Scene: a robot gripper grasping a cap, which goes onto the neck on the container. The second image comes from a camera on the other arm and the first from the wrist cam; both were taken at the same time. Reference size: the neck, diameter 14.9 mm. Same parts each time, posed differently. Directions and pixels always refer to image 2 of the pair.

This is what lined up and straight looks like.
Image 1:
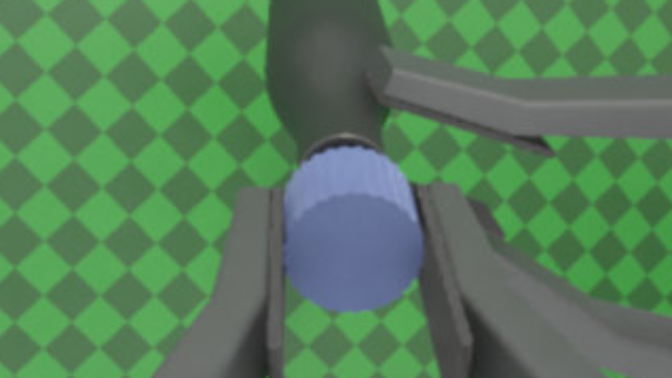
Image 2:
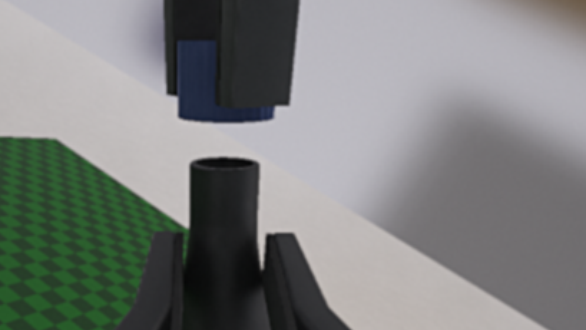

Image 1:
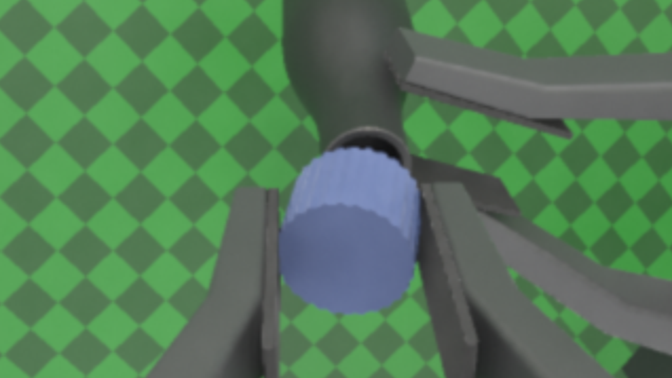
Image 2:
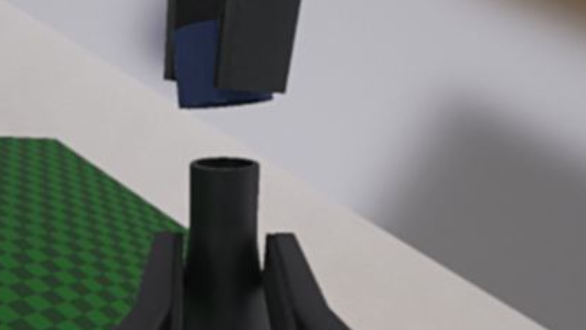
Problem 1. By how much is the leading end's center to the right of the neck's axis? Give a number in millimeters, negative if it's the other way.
0
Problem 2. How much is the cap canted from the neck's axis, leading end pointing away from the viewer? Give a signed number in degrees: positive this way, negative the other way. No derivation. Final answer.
-10
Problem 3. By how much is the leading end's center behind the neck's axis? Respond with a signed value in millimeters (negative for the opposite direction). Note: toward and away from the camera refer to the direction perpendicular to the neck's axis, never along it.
3
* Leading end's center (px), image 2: (225, 104)
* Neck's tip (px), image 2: (224, 162)
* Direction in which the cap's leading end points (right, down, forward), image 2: [0.08, 0.98, 0.20]
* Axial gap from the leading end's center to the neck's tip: 12 mm

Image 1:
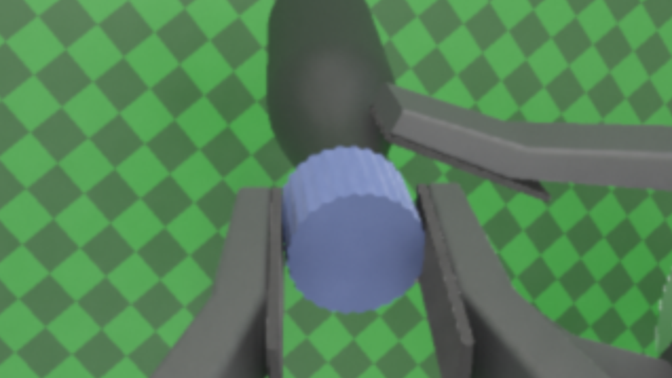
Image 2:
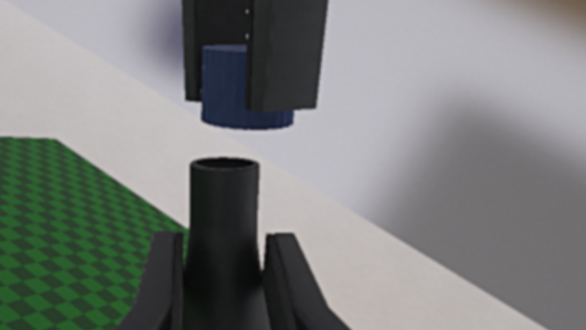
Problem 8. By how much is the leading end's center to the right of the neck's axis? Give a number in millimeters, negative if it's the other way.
4
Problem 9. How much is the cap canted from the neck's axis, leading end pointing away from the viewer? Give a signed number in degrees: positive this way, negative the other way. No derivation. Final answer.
3
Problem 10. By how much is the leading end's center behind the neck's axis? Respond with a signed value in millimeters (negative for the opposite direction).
5
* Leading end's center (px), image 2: (246, 121)
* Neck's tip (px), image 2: (224, 162)
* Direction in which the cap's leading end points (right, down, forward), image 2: [-0.02, 0.90, 0.43]
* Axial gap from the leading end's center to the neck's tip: 8 mm

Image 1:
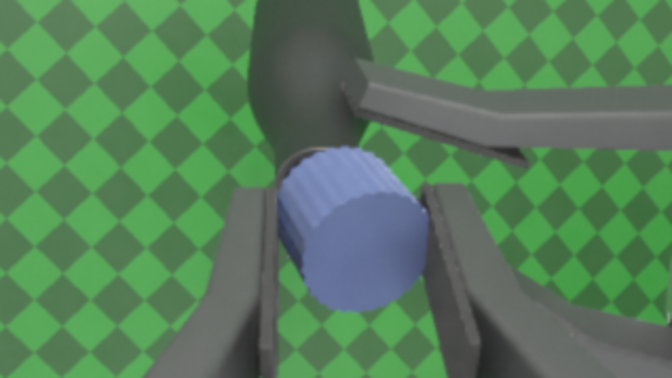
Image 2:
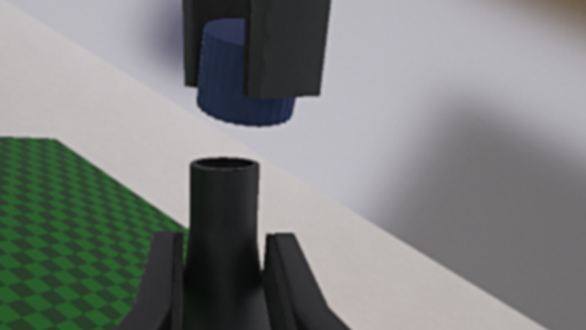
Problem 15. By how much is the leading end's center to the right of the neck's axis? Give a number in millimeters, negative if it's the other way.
4
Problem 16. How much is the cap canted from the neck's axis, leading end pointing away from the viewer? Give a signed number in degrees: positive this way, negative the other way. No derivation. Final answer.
15
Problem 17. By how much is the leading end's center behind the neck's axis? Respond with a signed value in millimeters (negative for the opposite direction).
0
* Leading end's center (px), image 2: (244, 107)
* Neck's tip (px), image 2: (224, 162)
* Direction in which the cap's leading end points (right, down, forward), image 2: [-0.09, 0.79, 0.61]
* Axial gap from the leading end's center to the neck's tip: 11 mm

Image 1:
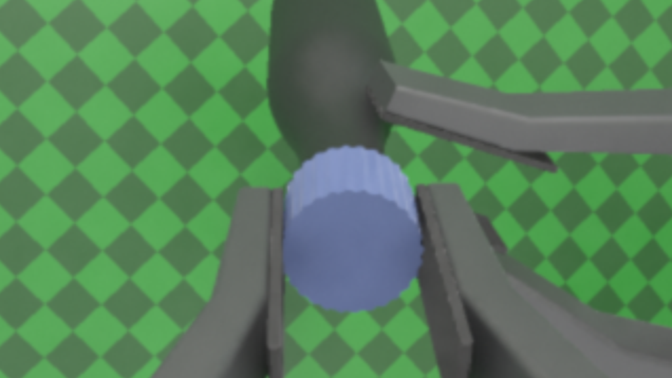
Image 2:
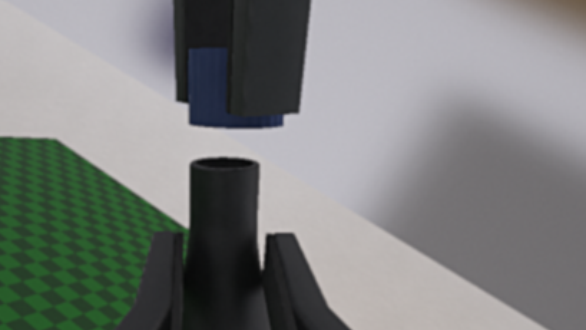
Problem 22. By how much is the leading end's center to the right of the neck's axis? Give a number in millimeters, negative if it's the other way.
2
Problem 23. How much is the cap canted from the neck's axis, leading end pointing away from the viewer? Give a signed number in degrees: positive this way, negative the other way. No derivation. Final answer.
-2
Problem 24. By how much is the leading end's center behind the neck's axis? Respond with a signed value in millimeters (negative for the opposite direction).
1
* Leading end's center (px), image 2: (235, 124)
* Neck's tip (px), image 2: (224, 162)
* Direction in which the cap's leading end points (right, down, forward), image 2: [-0.01, 0.94, 0.33]
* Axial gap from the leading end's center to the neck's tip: 8 mm

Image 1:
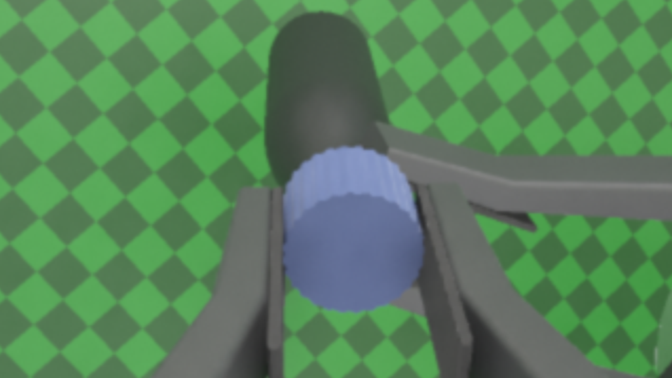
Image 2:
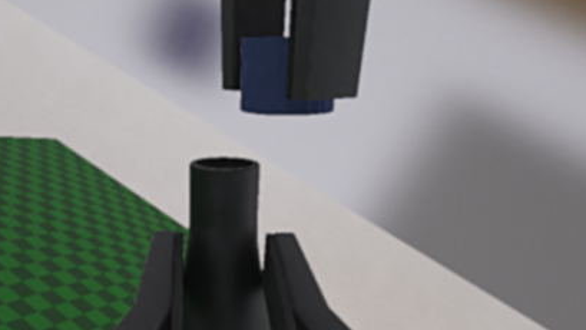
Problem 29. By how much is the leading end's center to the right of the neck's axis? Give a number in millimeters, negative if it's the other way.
12
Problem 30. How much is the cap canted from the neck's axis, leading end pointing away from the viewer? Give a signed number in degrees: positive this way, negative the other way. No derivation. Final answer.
0
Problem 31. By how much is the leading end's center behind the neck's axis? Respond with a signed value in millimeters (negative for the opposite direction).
7
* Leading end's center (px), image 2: (286, 110)
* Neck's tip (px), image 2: (224, 162)
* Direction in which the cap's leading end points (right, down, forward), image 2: [0.01, 0.93, 0.38]
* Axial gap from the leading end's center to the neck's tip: 10 mm
